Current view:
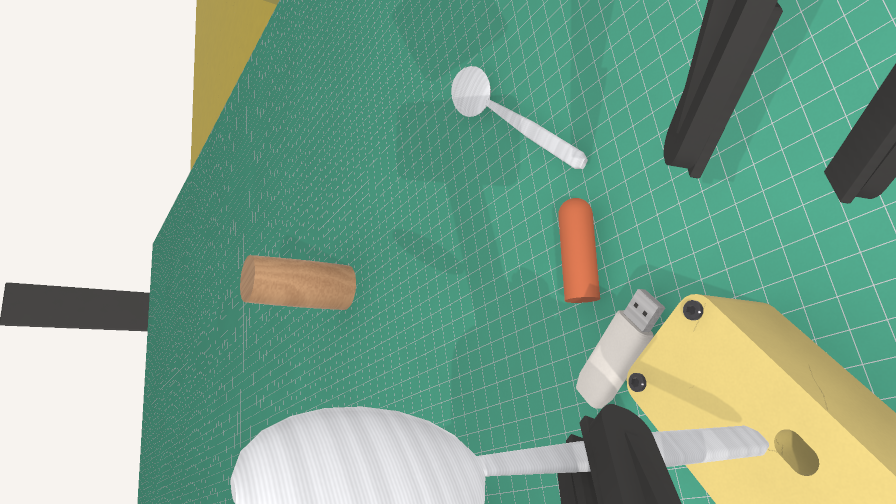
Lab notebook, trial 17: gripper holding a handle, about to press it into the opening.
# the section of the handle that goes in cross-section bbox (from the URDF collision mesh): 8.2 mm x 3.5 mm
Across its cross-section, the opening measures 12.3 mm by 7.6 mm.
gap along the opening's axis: 10 mm
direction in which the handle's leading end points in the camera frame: [0.82, 0.11, 0.55]
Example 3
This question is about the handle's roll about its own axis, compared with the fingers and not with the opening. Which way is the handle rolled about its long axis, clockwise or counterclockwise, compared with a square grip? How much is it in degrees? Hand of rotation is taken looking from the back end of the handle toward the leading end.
0°
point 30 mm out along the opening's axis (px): (728, 460)
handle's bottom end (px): (760, 439)
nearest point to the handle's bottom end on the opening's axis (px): (774, 455)
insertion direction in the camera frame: [0.82, 0.11, 0.55]
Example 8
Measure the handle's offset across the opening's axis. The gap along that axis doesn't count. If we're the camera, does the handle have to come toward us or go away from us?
toward us
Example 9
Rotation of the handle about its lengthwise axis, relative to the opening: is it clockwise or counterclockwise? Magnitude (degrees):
0°
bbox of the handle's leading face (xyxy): [752, 430, 769, 448]
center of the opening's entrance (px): (796, 452)
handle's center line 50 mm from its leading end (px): (628, 452)
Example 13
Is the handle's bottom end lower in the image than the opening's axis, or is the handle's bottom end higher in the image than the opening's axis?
higher
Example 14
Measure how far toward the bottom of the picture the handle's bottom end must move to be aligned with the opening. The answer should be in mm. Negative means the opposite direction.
+4
